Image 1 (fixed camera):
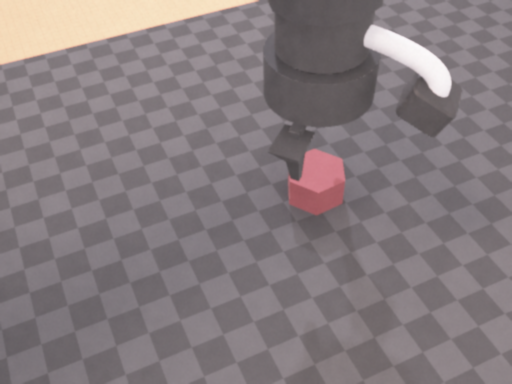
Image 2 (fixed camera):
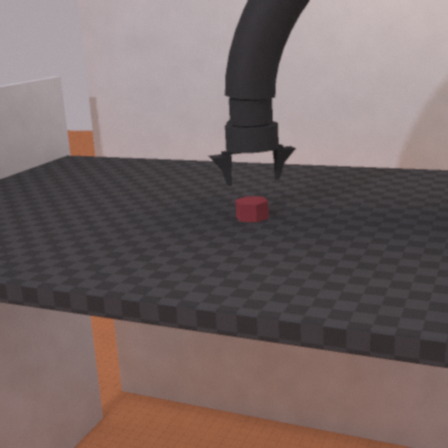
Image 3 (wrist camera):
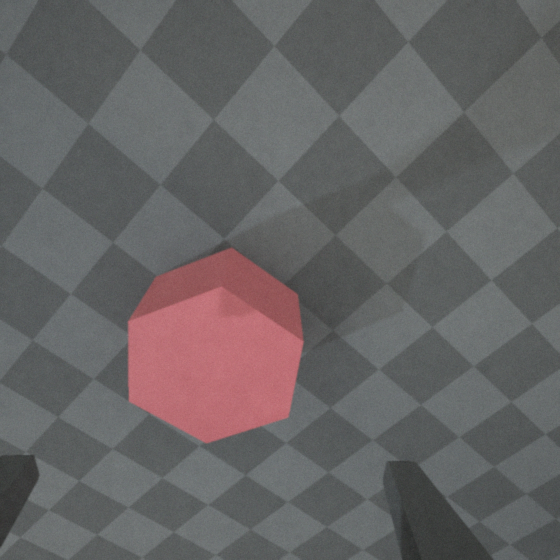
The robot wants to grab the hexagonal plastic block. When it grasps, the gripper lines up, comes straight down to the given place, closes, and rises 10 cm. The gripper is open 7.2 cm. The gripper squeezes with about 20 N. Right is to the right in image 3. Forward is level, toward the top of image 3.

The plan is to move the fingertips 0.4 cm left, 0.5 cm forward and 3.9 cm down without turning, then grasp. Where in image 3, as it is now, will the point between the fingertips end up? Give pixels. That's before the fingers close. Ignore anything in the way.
(217, 344)

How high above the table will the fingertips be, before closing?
1.8 cm

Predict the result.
It's held firmly, and lifts cleanly.

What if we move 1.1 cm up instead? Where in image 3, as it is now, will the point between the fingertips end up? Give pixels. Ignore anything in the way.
(204, 519)

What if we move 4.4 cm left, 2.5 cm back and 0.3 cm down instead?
(39, 534)

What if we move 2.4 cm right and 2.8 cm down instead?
(315, 380)

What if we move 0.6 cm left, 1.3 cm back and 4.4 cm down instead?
(216, 380)

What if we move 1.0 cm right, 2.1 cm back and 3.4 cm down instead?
(266, 424)

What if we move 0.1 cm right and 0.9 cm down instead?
(222, 434)
